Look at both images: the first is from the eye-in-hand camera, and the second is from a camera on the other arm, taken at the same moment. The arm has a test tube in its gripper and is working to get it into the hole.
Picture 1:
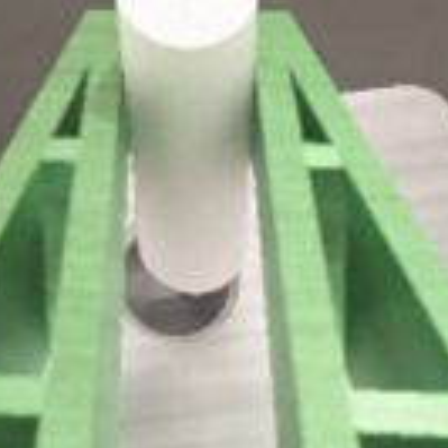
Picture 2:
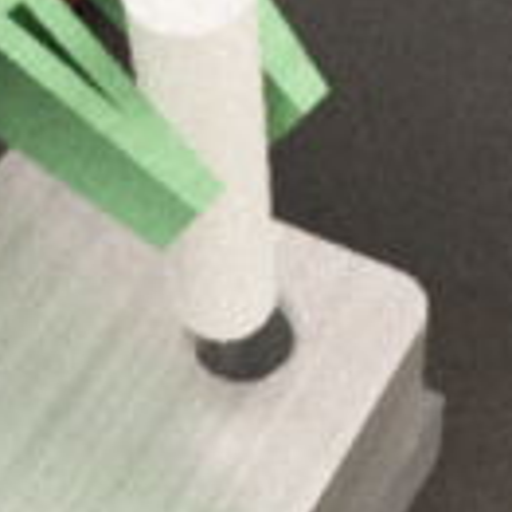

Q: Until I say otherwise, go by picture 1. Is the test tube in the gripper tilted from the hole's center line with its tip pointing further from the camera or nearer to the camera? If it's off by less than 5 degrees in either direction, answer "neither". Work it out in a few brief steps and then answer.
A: Tip at (192, 241)
30 mm back along its center line: (188, 63)
If it were straight, that would be at (191, 66)
The difference has a component of 2.6 px further from the camera
At about 12.06 px/mm, that's 2.6 / 12.06 = 0.2 mm
Its rear end leans asin(0.2 / 30) = 0° that way
=> neither
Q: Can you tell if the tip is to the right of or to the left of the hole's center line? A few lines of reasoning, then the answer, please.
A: Tip at (192, 241), hole at (174, 273)
Gap along the axis ≈ 7.2 mm
Pushed straight in, it lands at (192, 276)
Its miss has a component of 18.0 px to the right
Scale that way ≈ 10.75 px/mm
Offset = 18.0 / 10.75 = 1.7 mm
=> Right
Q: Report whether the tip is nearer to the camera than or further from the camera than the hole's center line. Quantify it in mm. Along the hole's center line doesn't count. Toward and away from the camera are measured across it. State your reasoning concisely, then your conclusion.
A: Picture 1: tip at (192, 241), hole at (174, 273)
Picture 2: tip at (224, 301), hole at (242, 332)
Let g be the gap along the axis, d the offset away from picture 1's camera, and s the offset to the right in picture 1
s ≈ 1.7 mm
In picture 1 it looks 2.6 mm out along the axis: 0.39 g + 0.92 d - 0.01 s = 2.6
In picture 2 it looks 3.2 mm out along the axis: 0.56 g - 0.59 d - 0.58 s = 3.2
Solving: g = 7.2 mm, d = -0.2 mm
=> Nearer, 0.2 mm
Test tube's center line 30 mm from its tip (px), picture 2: (200, 85)
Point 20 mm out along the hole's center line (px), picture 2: (227, 208)
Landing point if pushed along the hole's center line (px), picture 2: (230, 342)
